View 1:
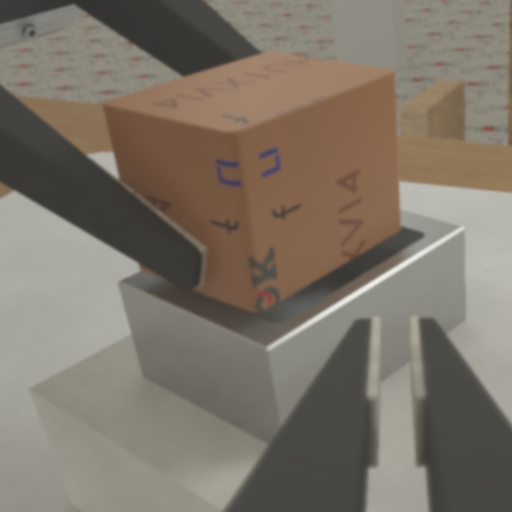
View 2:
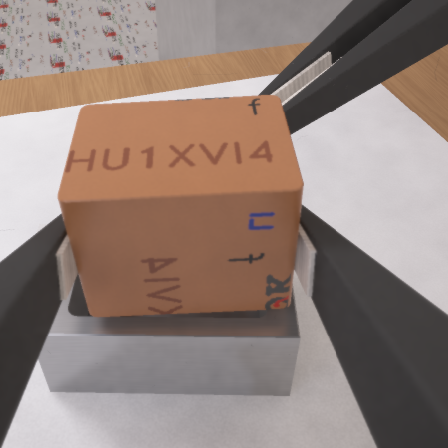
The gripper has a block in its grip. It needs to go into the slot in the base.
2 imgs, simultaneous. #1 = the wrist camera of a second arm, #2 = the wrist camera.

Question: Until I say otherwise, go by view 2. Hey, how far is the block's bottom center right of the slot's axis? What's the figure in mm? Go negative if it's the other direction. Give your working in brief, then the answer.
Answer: Bottom at x=188, y=257, slot at x=170, y=259
Gap along the axis ≈ 3.5 mm
Pushed straight in, it lands at x=188, y=265
Its miss has a component of 17.6 px right
Scale that way ≈ 3.28 px/mm
Offset = 17.6 / 3.28 = 5.4 mm
Final answer: 5.4

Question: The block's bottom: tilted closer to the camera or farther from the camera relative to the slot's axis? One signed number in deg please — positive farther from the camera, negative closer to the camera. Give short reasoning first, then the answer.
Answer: If it were straight, the block would be seen about 44° from end-on
It's seen about 45° from end-on
Its top leans 45 - 44 = 1° farther from the camera, so its bottom points closer to the camera
Final answer: -1

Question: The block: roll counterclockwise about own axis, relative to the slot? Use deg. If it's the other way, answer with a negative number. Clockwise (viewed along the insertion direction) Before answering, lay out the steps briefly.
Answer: Across its bottom, its midline runs from x=96, y=261 to x=280, y=252
Matched to the slot, that would run from x=96, y=258 to x=281, y=255
So it's rolled about 3° counterclockwise
Final answer: 3

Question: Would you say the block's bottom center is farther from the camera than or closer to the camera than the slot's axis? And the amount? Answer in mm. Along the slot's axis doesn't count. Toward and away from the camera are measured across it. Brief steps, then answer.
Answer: View 2: bottom at x=188, y=257, slot at x=170, y=259
View 1: bottom at x=274, y=248, slot at x=297, y=254
Let g be the gap along the axis, d the offset away from view 2's camera, and s the offset to the right in view 2
s ≈ 5.4 mm
In view 2 it looks 0.5 mm out along the axis: 0.7 g + 0.72 d - 0.02 s = 0.5
In view 1 it looks 2.2 mm out along the axis: 0.9 g - 0.3 d - 0.32 s = 2.2
Solving: g = 3.5 mm, d = -2.6 mm
Final answer: 2.6 mm closer
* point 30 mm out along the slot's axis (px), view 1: x=282, y=142
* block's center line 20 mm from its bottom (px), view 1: x=265, y=173
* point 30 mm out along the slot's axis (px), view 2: x=165, y=182
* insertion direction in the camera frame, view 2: [0.03, 0.74, 0.68]
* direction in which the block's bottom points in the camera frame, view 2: [0.05, 0.74, 0.67]
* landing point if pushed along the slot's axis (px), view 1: x=276, y=260
